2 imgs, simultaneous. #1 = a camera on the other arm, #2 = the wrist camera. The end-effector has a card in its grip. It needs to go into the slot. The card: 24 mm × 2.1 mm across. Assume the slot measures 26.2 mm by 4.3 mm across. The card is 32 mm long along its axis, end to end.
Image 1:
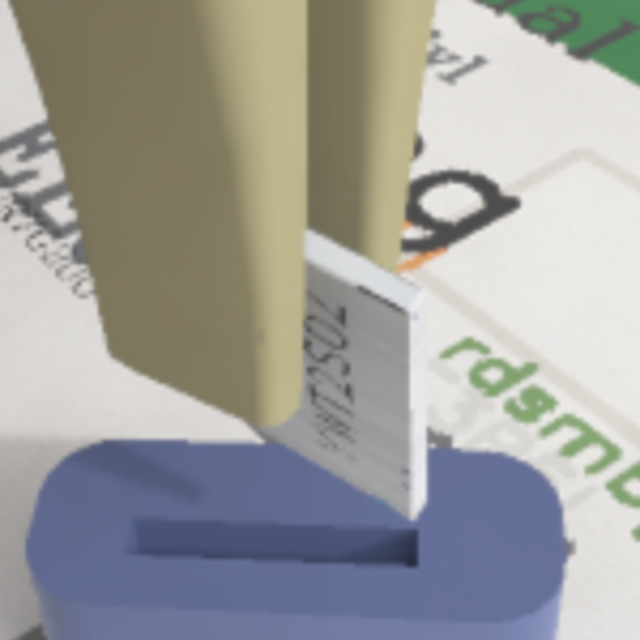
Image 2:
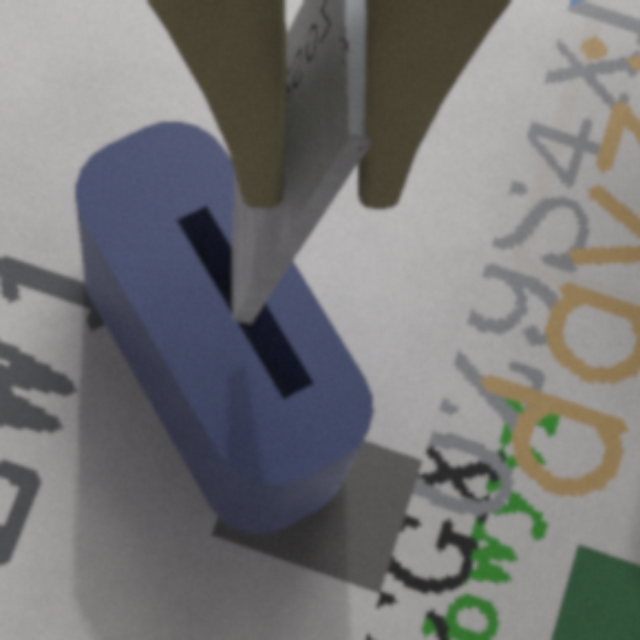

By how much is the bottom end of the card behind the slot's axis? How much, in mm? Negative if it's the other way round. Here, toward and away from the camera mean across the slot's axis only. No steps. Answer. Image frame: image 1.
-0.5
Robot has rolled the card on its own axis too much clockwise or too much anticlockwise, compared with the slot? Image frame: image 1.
clockwise
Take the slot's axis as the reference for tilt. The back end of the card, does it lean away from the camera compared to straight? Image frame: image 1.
No
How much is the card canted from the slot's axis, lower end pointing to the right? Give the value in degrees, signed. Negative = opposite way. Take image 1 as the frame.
3
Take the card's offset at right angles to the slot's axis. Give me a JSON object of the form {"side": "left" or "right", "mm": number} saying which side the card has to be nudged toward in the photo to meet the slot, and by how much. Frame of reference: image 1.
{"side": "left", "mm": 2.8}
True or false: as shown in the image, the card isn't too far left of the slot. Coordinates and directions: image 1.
True
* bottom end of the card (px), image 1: (296, 438)
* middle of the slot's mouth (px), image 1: (271, 541)
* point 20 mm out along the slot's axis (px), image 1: (258, 383)
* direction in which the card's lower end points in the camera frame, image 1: [0.12, 0.51, 0.85]
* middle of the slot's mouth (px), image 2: (244, 300)
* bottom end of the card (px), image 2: (241, 227)
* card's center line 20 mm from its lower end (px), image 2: (308, 113)
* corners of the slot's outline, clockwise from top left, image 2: (175, 220), (206, 205), (314, 383), (283, 399)
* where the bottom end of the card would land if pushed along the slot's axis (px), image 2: (233, 280)
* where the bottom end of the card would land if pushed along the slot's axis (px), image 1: (303, 544)
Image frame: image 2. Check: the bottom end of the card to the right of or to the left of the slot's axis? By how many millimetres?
1.6 mm left
